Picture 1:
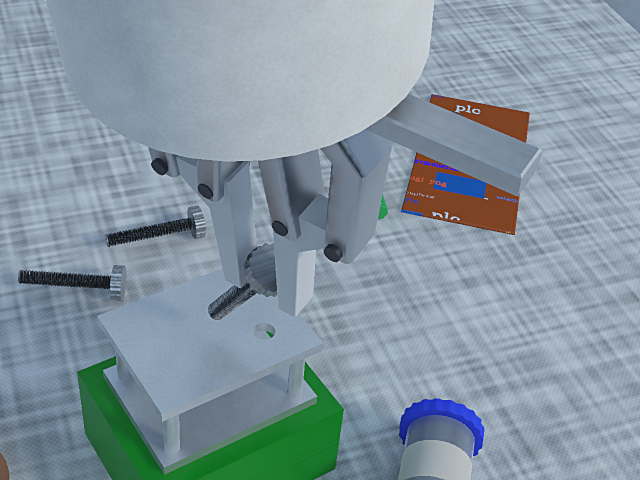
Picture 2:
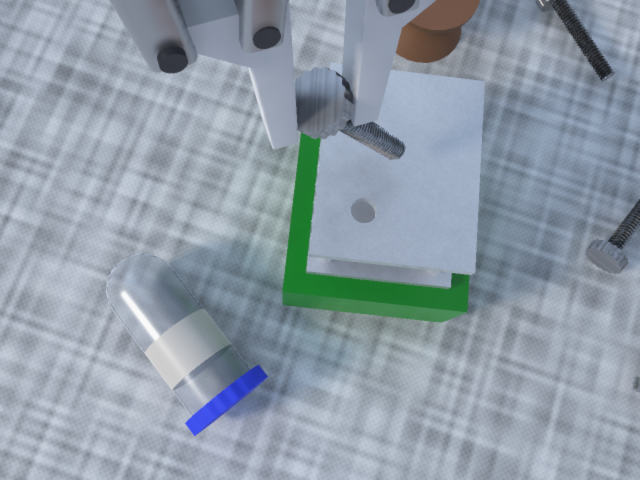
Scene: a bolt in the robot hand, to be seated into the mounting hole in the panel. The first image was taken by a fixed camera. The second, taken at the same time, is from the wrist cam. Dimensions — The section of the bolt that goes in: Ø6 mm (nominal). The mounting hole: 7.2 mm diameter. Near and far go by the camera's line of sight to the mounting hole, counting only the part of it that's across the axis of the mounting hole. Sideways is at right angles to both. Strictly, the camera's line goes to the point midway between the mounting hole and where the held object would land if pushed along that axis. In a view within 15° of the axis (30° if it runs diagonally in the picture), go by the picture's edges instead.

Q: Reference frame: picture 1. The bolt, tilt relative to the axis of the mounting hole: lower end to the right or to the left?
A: Left
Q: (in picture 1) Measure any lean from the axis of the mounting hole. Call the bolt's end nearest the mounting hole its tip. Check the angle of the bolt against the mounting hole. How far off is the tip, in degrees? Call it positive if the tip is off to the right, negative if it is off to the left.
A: -22°
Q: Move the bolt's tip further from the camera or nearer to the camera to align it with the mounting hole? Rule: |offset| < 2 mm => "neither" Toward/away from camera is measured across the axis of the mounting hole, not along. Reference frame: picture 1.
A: Further
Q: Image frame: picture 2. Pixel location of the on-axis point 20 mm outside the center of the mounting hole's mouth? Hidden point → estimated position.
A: [373, 188]
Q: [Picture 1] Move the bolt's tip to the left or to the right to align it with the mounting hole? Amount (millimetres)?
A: Right, 15.1 mm
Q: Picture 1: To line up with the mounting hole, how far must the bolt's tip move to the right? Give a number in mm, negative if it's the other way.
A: 15.1
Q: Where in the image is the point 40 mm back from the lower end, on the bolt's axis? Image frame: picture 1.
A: [270, 269]
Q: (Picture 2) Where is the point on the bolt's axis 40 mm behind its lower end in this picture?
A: [319, 103]
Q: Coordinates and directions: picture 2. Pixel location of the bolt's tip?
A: [395, 149]
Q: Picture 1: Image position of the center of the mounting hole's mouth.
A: [264, 331]
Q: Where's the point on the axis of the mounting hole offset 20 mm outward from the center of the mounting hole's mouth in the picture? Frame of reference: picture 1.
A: [266, 286]
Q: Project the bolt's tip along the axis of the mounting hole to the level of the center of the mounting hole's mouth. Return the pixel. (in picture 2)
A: [388, 164]
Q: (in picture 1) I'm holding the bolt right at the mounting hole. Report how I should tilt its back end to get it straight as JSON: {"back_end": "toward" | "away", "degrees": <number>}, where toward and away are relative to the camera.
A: {"back_end": "away", "degrees": 25}
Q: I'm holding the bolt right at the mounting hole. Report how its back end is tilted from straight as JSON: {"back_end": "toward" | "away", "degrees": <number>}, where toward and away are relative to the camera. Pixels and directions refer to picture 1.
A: {"back_end": "toward", "degrees": 25}
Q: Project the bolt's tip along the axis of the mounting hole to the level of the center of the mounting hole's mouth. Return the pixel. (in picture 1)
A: [216, 335]
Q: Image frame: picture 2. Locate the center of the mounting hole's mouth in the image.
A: [363, 210]
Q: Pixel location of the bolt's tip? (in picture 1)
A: [216, 311]
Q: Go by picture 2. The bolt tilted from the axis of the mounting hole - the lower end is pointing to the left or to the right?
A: Right
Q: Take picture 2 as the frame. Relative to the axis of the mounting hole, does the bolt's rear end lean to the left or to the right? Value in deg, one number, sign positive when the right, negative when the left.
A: -28
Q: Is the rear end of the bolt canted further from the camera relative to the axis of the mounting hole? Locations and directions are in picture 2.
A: No
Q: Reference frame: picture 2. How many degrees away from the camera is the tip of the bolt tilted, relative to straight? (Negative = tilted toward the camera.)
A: 19°
